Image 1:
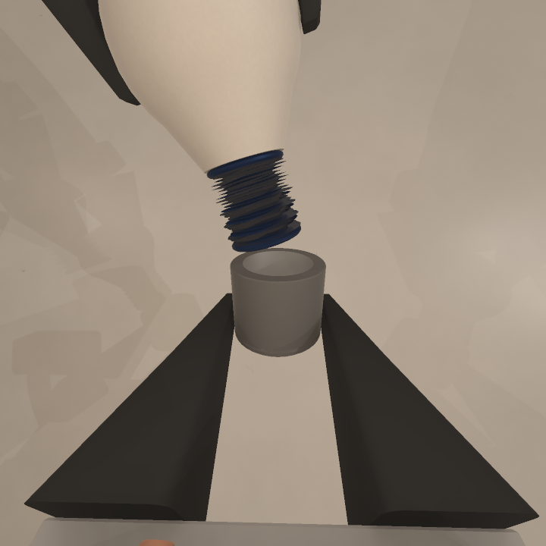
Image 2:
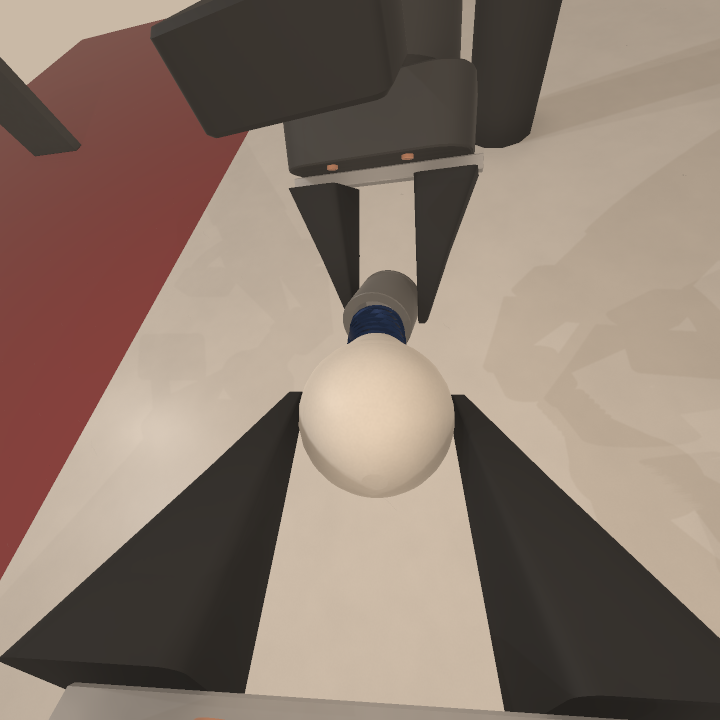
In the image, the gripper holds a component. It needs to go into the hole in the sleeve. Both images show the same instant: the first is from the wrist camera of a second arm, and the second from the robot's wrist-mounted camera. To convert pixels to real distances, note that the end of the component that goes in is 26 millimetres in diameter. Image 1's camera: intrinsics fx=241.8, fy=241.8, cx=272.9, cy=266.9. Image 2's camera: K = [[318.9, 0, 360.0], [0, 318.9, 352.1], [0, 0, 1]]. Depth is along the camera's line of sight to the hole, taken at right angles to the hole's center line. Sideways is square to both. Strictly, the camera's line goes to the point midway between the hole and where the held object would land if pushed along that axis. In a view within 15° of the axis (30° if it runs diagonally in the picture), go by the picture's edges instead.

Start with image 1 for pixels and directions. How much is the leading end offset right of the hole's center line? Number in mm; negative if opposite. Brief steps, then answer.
Leading end at (267, 239), hole at (277, 261)
Gap along the axis ≈ 10.2 mm
Pushed straight in, it lands at (267, 266)
Its miss has a component of 10.6 px left
Scale that way ≈ 2.66 px/mm
Offset = 10.6 / 2.66 = 4.0 mm
Final answer: -4.0

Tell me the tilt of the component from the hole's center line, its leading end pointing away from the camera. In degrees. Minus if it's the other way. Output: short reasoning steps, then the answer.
If it were straight, the component would be seen about 75° from end-on
It's seen about 77° from end-on
Its back end leans 77 - 75 = 2° farther from the camera, so its leading end points closer to the camera
Final answer: -2

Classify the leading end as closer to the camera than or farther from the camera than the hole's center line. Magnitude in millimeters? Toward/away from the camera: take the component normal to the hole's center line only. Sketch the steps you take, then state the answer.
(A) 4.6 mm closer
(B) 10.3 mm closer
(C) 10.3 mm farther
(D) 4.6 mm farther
Image 1: leading end at (267, 239), hole at (277, 261)
Image 2: leading end at (376, 328), hole at (375, 325)
Let g be the gap along the axis, d the offset away from image 1's camera, and s the offset to the right in image 1
s ≈ -4.0 mm
In image 1 it looks 7.9 mm out along the axis: 0.94 g + 0.35 d + 0.01 s = 7.9
In image 2 it looks 0.9 mm across the axis (right is positive): 0.54 d - 0.84 s = 0.9
Solving: g = 10.1 mm, d = -4.6 mm
Final answer: A

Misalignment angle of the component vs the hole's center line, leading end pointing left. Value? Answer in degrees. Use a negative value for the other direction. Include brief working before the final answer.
Leading end at (267, 239)
50 mm back along its center line: (217, 72)
If it were straight, that would be at (264, 62)
The difference has a component of 48.0 px left
At about 3.6 px/mm, that's 48.0 / 3.6 = 13.3 mm
Its back end leans asin(13.3 / 50) = 15° that way, so its leading end points right
Final answer: -15
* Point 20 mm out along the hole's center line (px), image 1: (278, 208)
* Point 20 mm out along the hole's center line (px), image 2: (364, 346)
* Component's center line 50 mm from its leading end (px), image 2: (375, 401)
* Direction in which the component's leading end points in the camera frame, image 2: [0.05, -0.57, 0.82]
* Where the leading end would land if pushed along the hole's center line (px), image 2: (382, 317)

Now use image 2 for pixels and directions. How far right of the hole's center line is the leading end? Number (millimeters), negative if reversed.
0.9

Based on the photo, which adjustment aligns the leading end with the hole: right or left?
Left
